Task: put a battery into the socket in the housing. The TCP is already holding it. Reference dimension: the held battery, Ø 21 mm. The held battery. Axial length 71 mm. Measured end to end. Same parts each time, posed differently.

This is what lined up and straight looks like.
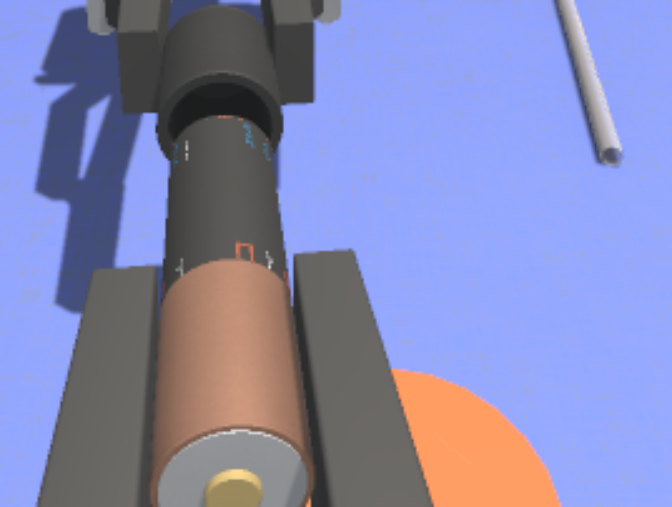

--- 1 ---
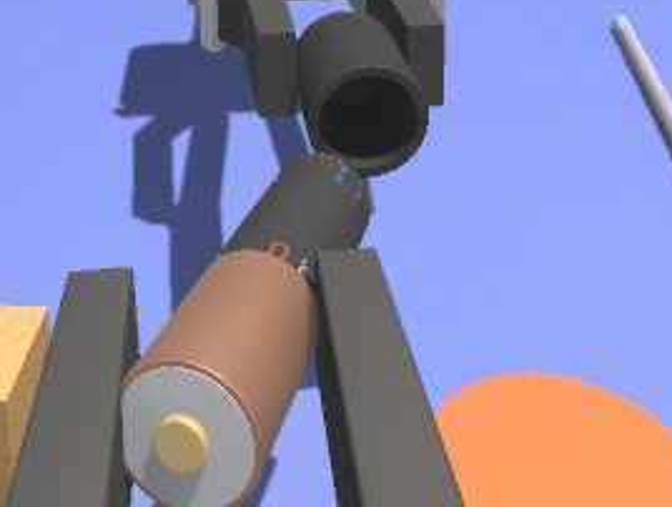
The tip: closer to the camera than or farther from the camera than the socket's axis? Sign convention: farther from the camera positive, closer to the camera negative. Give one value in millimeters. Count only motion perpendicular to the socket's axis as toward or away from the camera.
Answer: 5.1
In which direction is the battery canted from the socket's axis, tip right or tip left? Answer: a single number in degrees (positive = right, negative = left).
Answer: 19

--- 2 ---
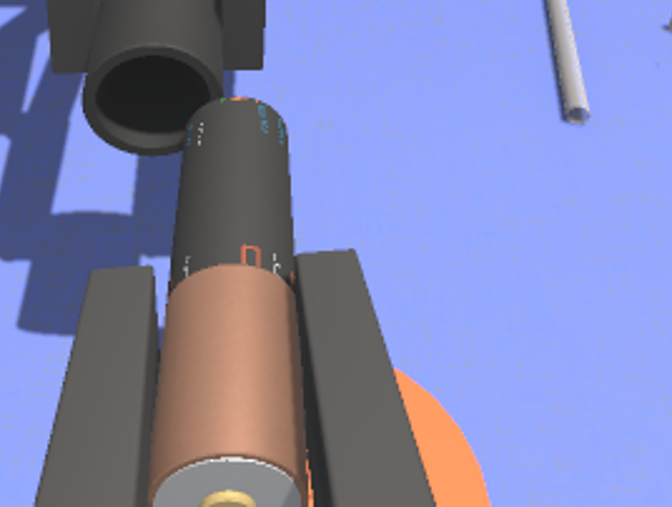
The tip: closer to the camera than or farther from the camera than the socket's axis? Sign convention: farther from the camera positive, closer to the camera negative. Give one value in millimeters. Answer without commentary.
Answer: 8.4
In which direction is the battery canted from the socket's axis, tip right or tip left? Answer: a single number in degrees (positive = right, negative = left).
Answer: 3

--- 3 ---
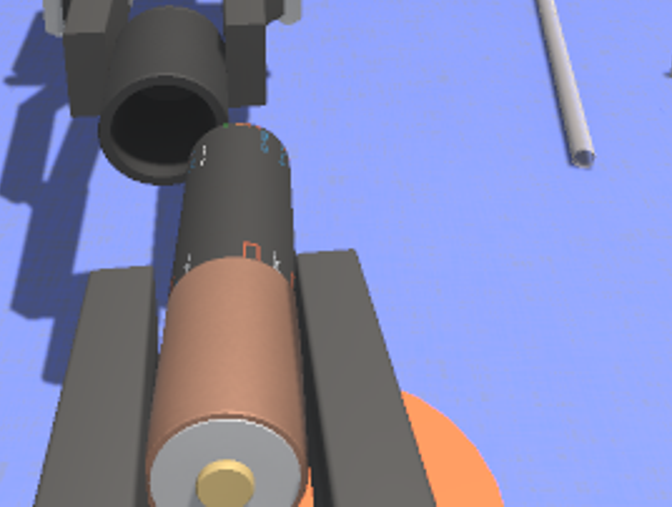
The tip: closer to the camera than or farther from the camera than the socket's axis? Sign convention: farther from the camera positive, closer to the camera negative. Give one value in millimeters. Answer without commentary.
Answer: 3.1
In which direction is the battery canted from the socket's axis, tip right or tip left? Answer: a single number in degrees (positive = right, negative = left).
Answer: 4

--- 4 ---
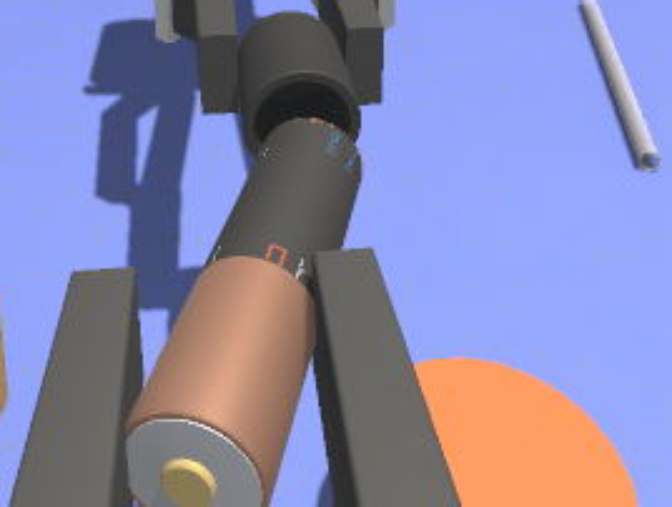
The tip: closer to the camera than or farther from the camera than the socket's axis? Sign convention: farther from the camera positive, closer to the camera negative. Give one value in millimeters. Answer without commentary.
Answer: -4.7
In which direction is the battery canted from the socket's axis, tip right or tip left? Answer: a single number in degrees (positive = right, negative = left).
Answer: 20

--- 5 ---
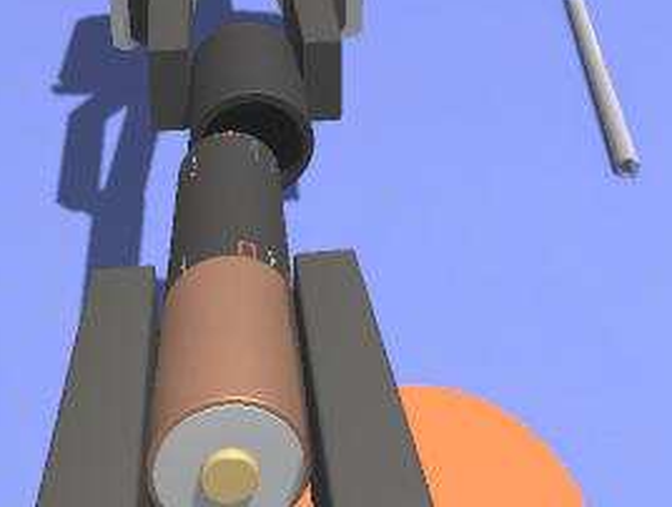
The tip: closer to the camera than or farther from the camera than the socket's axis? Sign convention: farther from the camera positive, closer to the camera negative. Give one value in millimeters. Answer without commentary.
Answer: -0.5
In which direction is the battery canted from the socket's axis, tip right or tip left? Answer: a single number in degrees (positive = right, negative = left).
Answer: 1

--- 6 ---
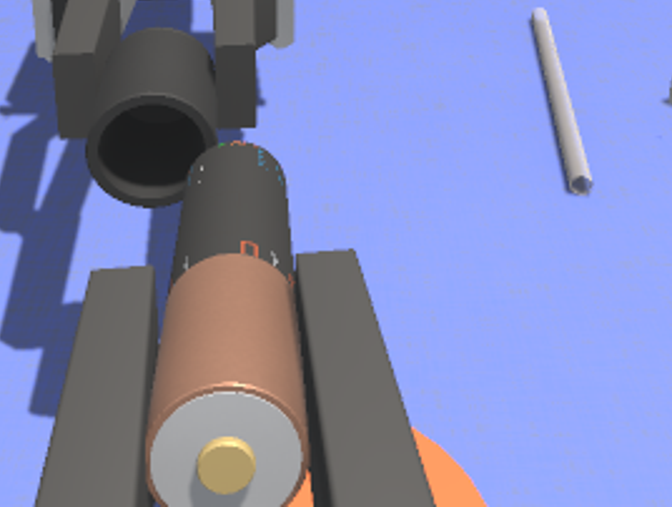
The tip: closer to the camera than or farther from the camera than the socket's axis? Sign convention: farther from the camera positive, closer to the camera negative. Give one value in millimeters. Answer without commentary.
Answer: 4.1
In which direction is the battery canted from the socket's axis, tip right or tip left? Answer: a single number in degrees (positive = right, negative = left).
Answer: 3

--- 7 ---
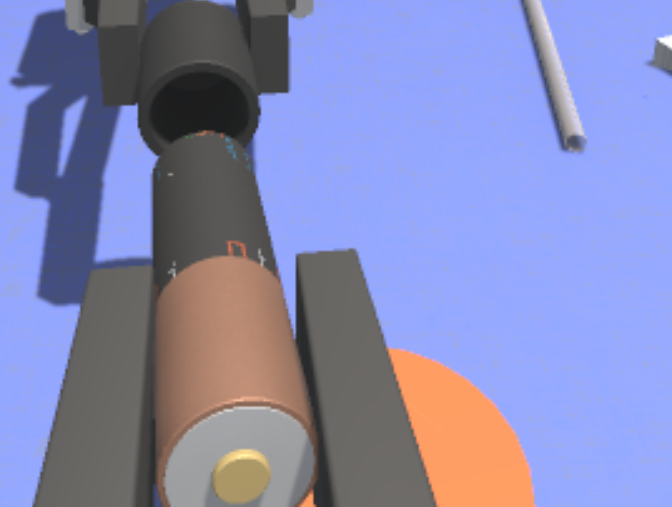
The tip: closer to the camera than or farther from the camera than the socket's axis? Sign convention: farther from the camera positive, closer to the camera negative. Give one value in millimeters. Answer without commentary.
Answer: 2.7
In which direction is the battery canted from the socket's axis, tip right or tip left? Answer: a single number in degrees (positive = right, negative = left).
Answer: -2
